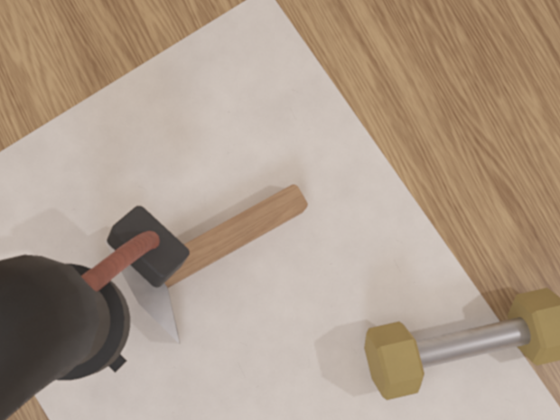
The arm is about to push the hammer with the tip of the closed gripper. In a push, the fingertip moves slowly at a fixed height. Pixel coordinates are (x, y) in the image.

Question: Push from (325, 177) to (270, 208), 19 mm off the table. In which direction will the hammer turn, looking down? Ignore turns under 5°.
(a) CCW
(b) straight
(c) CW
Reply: b
